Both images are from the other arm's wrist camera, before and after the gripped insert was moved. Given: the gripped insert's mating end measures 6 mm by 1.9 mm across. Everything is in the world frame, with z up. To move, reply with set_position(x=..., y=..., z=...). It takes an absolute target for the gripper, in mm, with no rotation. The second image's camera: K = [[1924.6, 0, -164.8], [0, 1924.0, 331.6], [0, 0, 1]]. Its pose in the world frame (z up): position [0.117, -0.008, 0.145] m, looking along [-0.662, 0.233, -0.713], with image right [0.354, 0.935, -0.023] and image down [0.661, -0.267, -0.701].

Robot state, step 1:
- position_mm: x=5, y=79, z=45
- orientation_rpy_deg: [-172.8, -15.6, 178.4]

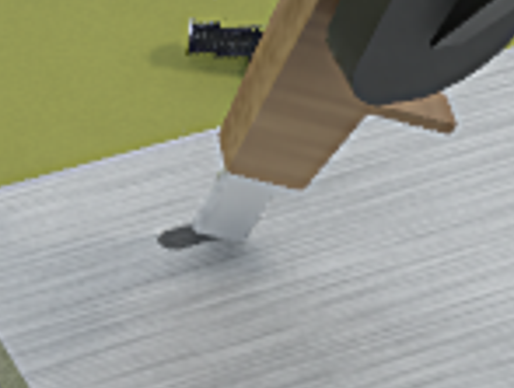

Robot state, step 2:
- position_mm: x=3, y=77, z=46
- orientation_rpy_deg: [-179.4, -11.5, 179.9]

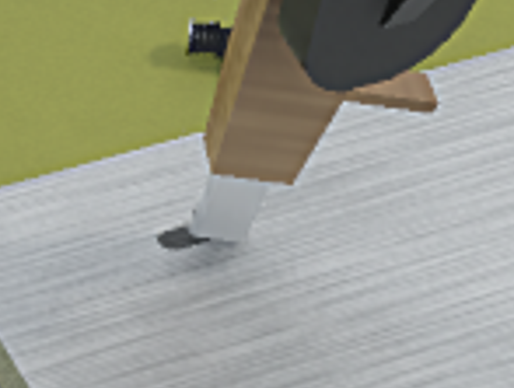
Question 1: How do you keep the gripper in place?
set_position(x=3, y=77, z=46)
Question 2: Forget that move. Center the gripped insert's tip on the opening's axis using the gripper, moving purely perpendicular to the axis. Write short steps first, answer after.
Now at x=3, y=77, z=46
Move by x=-2, y=-2, z=0
x: 3 - 2 = 1
y: 77 - 2 = 75
z: 46 + 0 = 46
Final answer: set_position(x=1, y=75, z=46)
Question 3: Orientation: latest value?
[-179.4, -11.5, 179.9]
